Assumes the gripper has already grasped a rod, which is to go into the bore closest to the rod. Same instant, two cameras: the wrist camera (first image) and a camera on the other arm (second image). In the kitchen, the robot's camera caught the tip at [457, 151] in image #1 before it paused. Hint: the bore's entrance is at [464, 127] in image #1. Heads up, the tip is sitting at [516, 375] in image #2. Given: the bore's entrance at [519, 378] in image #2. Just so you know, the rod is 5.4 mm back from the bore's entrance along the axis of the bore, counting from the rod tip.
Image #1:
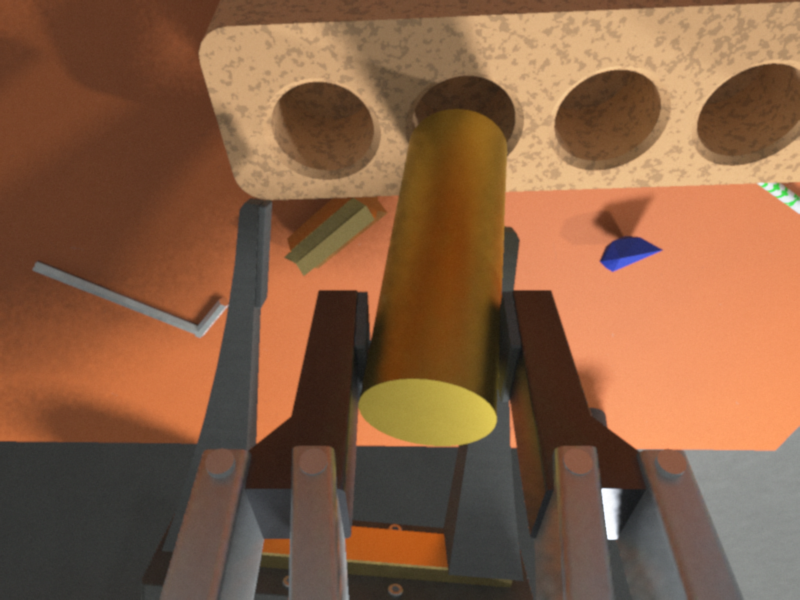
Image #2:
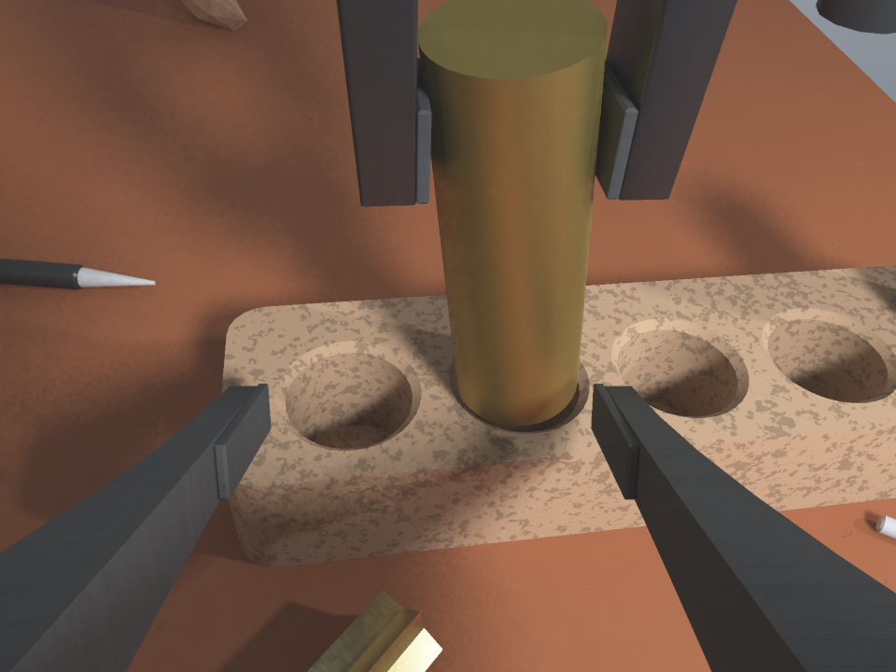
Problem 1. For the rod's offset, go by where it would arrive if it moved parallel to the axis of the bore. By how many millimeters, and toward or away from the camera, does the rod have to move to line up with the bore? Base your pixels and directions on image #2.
4.4 mm away from the camera.

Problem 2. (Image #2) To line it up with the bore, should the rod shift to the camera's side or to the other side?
the other side

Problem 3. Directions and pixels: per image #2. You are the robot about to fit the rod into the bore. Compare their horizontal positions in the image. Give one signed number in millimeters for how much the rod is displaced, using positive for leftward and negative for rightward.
+0.7 mm

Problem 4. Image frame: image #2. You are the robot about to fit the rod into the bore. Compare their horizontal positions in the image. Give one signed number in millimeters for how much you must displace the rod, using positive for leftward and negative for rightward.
-0.7 mm

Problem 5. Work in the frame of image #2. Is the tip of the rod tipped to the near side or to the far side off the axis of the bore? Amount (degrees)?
far side, 5.8°

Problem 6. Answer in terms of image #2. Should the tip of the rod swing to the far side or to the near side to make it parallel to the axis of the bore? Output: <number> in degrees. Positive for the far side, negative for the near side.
-5.8

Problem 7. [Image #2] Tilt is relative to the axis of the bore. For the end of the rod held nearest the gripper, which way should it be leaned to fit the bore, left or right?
right
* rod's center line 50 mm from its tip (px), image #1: [441, 292]
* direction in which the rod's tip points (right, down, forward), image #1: [0.13, -0.78, 0.61]
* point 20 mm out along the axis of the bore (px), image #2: [529, 315]
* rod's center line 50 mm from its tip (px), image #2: [513, 199]
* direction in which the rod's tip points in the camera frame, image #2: [0.08, 0.65, 0.75]
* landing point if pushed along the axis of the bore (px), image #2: [513, 391]
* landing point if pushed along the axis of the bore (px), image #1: [456, 139]
